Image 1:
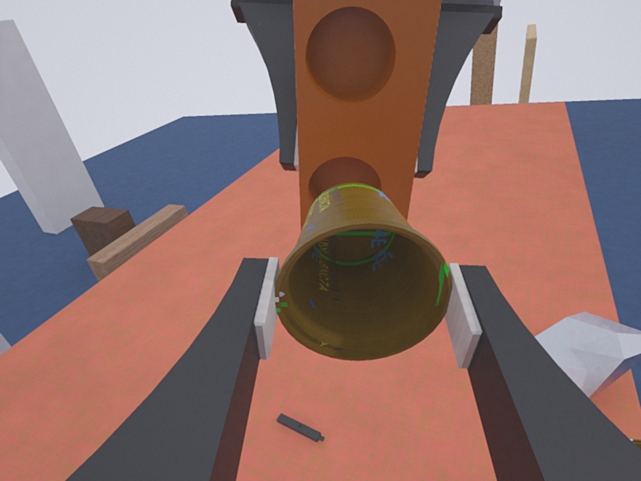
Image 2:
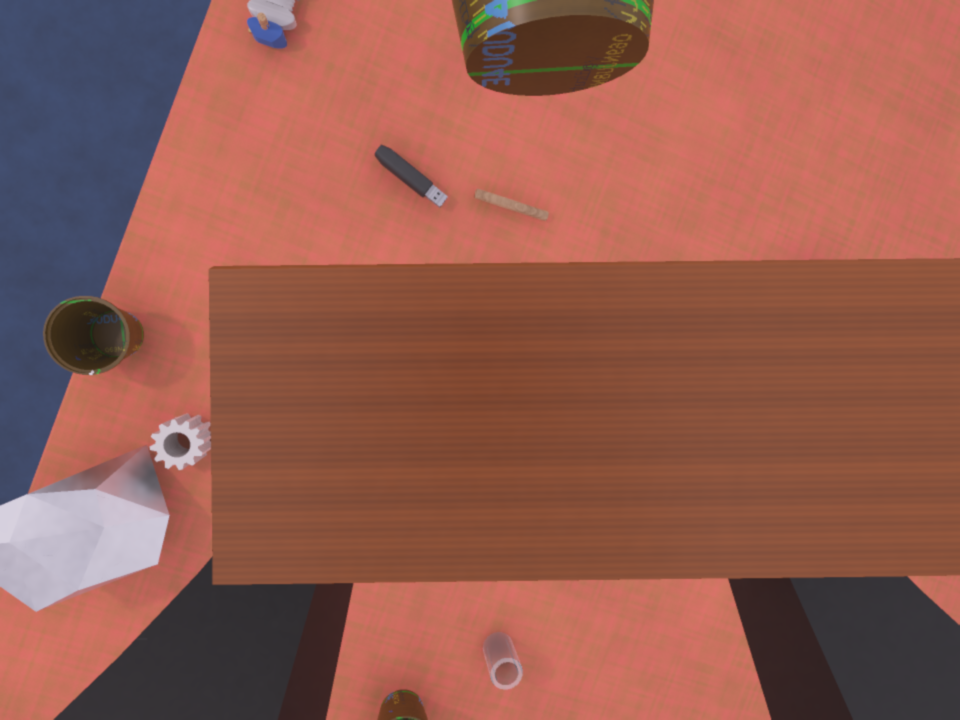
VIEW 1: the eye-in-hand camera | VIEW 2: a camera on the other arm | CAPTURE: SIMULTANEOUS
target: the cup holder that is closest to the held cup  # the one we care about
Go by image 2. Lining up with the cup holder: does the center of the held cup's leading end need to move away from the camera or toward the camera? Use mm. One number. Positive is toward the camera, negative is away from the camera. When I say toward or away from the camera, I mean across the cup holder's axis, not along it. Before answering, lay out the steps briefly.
Image 2: leading end at (555, 61), cup holder at (556, 328)
Image 1: leading end at (351, 223), cup holder at (344, 191)
Let g be the gap along the axis, d the offset away from image 2's camera, and s the offset to the right in image 2
s ≈ 0.3 mm
In image 2 it looks 42.4 mm out along the axis: 1.0 g - 0.05 d = 42.4
In image 1 it looks 10.5 mm out along the axis: 0.48 g + 0.86 d - 0.17 s = 10.5
Solving: g = 41.8 mm, d = -11.1 mm
Final answer: -11.1

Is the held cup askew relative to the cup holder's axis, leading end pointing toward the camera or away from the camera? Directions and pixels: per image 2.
Away

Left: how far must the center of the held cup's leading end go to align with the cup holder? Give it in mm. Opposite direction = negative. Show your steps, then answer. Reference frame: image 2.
Leading end at (555, 61), cup holder at (556, 328)
Gap along the axis ≈ 41.9 mm
Pushed straight in, it lands at (558, 324)
Its miss has a component of 1.8 px right
Scale that way ≈ 5.97 px/mm
Offset = 1.8 / 5.97 = 0.3 mm
Final answer: +0.3

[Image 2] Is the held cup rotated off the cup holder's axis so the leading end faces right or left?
Right

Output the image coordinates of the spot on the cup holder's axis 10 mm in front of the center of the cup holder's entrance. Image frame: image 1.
(344, 203)

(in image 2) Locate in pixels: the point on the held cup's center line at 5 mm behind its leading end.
(553, 29)

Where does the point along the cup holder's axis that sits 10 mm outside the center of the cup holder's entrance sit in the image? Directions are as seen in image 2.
(555, 272)

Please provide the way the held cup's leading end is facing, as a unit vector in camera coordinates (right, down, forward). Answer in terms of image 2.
[0.06, 1.00, 0.07]

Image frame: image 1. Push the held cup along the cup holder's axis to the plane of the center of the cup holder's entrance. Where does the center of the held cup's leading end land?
(348, 167)
